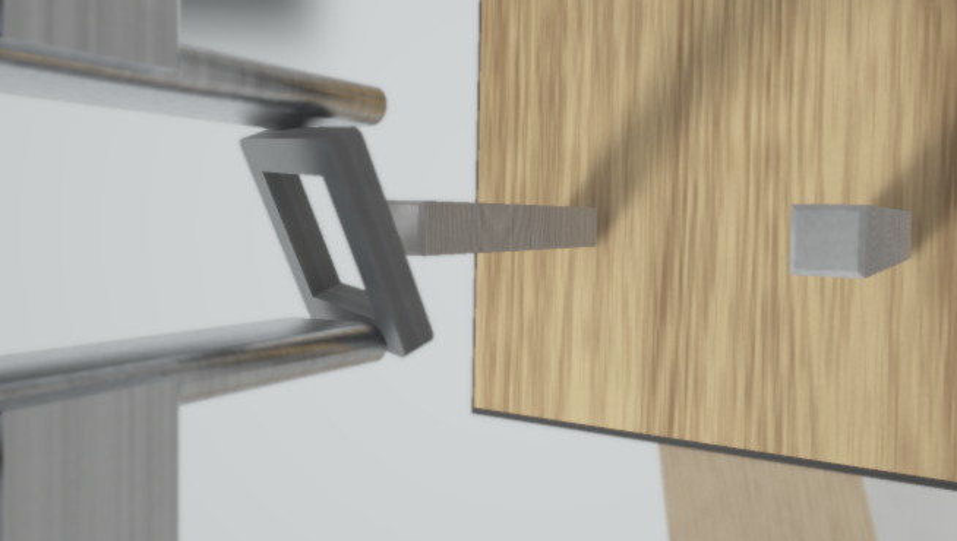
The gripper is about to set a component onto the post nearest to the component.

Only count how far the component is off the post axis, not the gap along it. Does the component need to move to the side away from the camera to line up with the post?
Yes
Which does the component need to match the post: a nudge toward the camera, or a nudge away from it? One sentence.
It needs a nudge away from the camera.
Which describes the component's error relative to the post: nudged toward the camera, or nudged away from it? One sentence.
It's nudged toward the camera.
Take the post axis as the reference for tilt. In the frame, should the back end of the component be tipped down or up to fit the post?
up
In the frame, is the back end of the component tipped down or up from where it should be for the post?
down
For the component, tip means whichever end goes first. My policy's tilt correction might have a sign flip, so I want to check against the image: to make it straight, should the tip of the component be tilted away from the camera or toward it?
The tip should be tilted away from the camera.
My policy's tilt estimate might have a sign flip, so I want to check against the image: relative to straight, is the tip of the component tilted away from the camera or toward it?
The tip is tilted toward the camera.
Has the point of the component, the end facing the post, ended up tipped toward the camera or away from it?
Toward the camera
